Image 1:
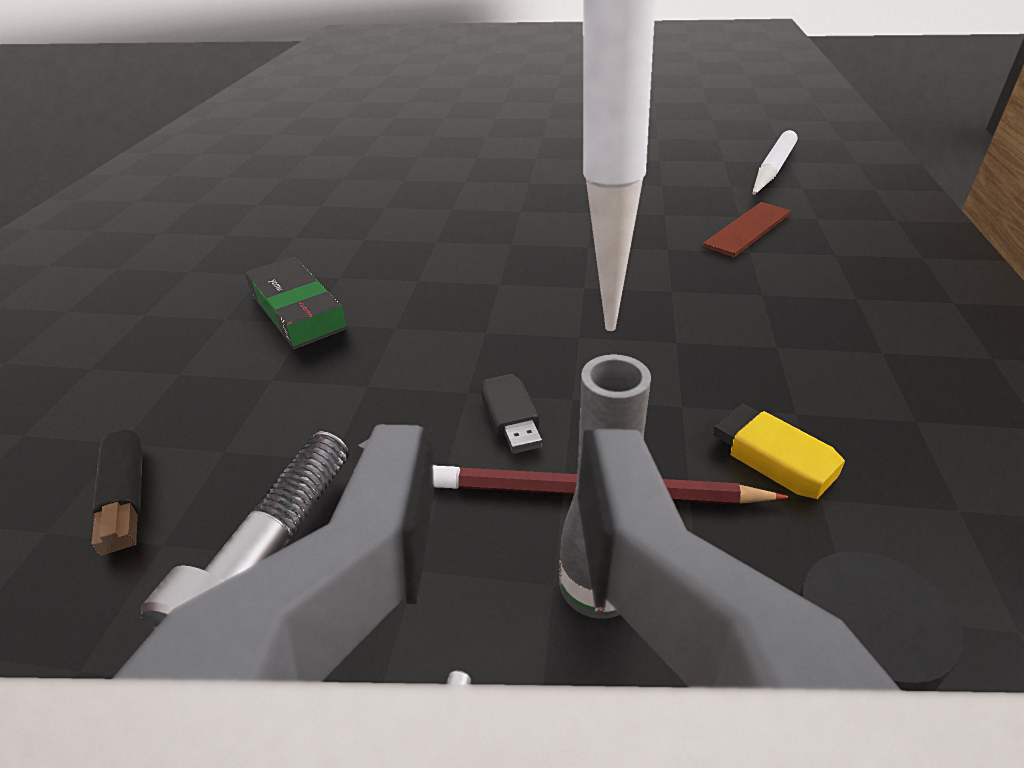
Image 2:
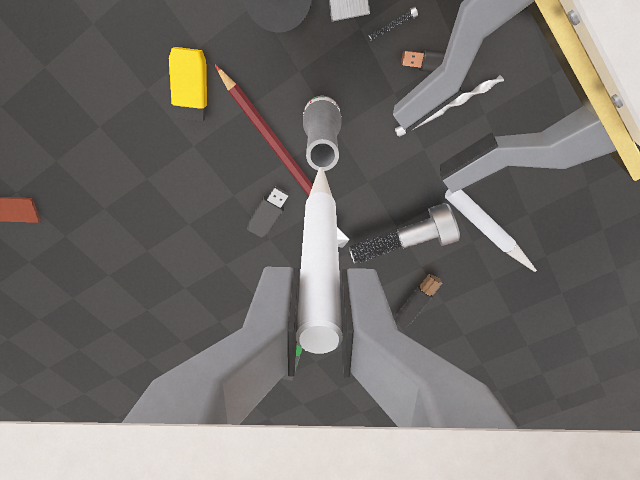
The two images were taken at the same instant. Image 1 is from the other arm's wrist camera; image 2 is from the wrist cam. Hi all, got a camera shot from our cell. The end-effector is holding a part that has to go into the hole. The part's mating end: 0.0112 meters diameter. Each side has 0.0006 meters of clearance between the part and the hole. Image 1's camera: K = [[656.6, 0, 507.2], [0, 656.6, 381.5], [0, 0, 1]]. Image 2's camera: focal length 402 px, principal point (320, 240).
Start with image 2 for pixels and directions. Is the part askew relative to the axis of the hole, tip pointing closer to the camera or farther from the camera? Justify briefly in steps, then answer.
If it were straight, the part would be seen about 20° from end-on
It's seen about 23° from end-on
Its back end leans 23 - 20 = 3° farther from the camera, so its tip points closer to the camera
=> Closer
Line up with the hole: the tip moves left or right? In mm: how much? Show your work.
Tip at (321, 169), hole at (322, 155)
Gap along the axis ≈ 12.0 mm
Pushed straight in, it lands at (321, 161)
Its miss has a component of 1.5 px left
Scale that way ≈ 1.98 px/mm
Offset = 1.5 / 1.98 = 0.8 mm
=> 0.8 mm right
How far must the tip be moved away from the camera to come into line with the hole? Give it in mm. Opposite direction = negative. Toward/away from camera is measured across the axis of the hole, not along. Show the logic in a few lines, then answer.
Image 2: tip at (321, 169), hole at (322, 155)
Image 1: tip at (610, 328), hole at (616, 375)
Let g be the gap along the axis, d the offset away from image 2's camera, and s the offset to the right in image 2
s ≈ -0.8 mm
In image 2 it looks 6.6 mm out along the axis: 0.32 g + 0.95 d + 0.01 s = 6.6
In image 1 it looks 10.8 mm out along the axis: 0.78 g + 0.32 d - 0.54 s = 10.8
Solving: g = 12.1 mm, d = 2.9 mm
=> -2.9
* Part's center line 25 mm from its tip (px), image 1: (613, 227)
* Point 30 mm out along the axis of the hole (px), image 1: (625, 265)
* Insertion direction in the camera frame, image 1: [0.04, 0.77, 0.63]
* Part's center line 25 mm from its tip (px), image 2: (320, 192)
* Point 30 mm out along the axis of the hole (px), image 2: (322, 177)
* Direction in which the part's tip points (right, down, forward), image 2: [0.01, -0.55, 0.84]
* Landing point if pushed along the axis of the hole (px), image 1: (607, 369)
